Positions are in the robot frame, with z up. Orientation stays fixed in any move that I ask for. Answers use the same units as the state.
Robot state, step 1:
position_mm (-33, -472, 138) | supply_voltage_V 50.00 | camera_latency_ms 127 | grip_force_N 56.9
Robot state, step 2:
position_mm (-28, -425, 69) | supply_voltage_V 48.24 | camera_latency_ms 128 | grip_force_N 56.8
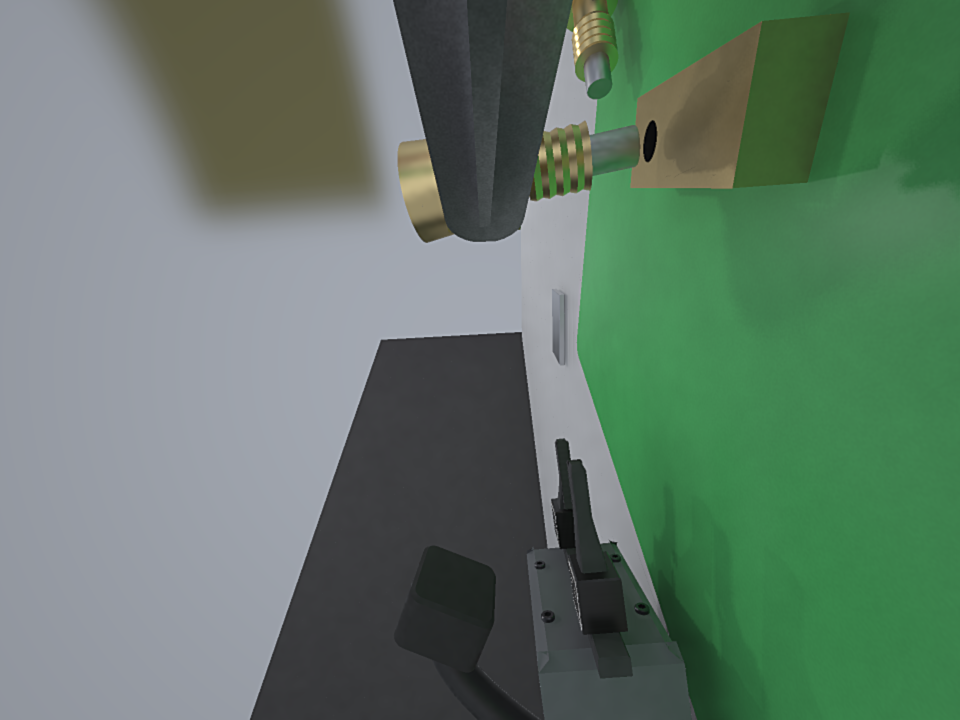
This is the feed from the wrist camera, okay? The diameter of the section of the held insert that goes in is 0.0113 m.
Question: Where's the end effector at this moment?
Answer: (-28, -425, 69)
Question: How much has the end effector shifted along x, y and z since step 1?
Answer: (5, 47, -69)
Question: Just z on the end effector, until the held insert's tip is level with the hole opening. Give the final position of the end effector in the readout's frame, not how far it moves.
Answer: (-28, -425, 61)
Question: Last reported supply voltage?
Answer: 48.24 V
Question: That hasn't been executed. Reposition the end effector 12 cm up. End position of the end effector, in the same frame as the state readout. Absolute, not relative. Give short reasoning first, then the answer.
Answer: Now at (-28, -425, 69)
Move by (0, 0, 120)
x: -28 + 0 = -28
y: -425 + 0 = -425
z: 69 + 120 = 189
Final answer: (-28, -425, 189)
